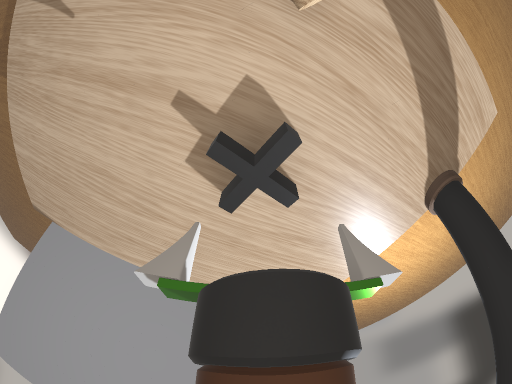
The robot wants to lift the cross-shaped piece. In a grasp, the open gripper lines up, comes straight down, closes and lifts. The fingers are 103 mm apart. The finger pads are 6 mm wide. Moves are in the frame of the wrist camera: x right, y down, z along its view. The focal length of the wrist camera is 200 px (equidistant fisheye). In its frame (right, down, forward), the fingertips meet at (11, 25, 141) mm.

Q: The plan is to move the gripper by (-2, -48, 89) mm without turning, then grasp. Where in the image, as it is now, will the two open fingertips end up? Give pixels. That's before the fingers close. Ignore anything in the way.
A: (219, 171) and (307, 173)

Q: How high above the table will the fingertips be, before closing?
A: 14 mm

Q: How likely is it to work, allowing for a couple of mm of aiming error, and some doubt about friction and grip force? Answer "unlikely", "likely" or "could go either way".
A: likely

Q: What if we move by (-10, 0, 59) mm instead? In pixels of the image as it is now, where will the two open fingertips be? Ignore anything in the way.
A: (206, 215) and (306, 217)

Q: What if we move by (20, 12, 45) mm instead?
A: (234, 229) and (338, 229)

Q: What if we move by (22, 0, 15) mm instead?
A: (232, 222) and (354, 222)

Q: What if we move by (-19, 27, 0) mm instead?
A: (178, 256) and (312, 261)

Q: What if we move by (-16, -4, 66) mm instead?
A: (202, 210) and (299, 212)

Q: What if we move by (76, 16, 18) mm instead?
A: (299, 240) and (397, 235)

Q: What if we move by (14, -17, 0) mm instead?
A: (218, 201) and (354, 203)
